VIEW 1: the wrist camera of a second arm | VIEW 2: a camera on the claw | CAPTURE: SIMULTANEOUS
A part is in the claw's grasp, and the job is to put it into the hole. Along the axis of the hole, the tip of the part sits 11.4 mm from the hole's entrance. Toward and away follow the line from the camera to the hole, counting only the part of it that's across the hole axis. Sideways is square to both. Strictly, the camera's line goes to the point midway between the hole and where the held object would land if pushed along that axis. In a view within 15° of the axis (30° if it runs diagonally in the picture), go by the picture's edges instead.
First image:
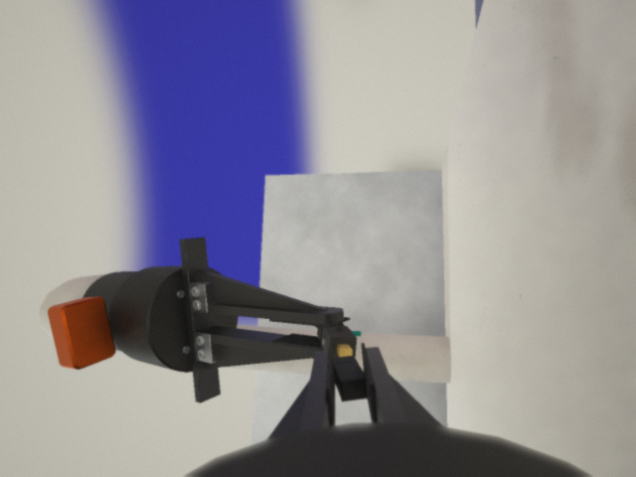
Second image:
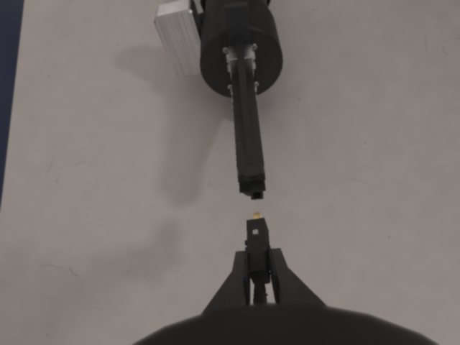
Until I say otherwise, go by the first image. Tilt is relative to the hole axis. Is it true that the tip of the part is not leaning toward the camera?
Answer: Yes
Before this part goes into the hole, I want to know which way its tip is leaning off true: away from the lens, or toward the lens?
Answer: Away from the lens
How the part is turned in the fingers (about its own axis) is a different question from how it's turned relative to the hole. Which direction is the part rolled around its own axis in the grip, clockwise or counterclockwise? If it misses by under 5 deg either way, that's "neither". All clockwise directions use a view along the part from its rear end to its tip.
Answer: counterclockwise
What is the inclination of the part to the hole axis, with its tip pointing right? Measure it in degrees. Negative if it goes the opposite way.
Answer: 2
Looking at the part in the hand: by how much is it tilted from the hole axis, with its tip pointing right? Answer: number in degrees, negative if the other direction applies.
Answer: 2
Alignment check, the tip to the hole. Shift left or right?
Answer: left
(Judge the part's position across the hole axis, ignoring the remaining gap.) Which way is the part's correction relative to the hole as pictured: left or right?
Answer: Left
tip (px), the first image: (346, 353)
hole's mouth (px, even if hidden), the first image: (343, 365)
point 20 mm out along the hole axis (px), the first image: (336, 350)
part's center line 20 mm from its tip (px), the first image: (336, 339)
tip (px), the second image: (257, 215)
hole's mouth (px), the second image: (257, 195)
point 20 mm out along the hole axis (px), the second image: (260, 225)
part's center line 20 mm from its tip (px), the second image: (258, 247)
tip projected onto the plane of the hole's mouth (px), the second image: (255, 198)
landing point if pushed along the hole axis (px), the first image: (351, 362)
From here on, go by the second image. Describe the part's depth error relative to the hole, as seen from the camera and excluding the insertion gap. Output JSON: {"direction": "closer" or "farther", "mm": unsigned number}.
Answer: {"direction": "farther", "mm": 3}
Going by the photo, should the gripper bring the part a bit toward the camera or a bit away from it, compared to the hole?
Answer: A bit toward the camera, 3 mm.
